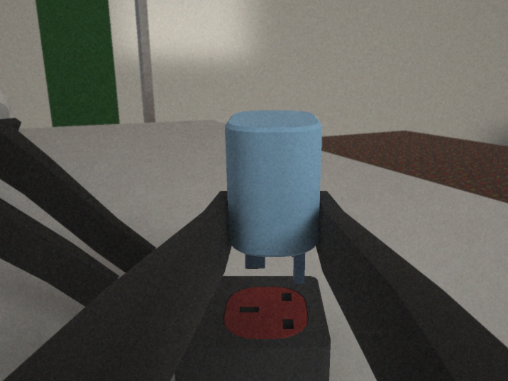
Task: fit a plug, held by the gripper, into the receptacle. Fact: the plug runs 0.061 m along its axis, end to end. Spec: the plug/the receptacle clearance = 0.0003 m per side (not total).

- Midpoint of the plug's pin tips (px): x=273, y=266
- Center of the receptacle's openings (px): x=266, y=309
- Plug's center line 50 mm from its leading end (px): x=273, y=146
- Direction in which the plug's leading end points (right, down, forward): [0.00, 0.96, 0.29]
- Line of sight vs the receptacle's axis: 58°
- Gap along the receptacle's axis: 25.3 mm
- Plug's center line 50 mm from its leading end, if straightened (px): x=273, y=145

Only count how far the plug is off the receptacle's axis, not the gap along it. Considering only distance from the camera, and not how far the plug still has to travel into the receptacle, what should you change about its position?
Move it farther from the camera

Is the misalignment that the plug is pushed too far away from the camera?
No

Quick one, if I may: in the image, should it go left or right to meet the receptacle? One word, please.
left

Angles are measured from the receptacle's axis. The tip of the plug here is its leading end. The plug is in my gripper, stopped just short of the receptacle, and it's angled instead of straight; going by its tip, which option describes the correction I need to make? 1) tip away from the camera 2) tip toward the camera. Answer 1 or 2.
2
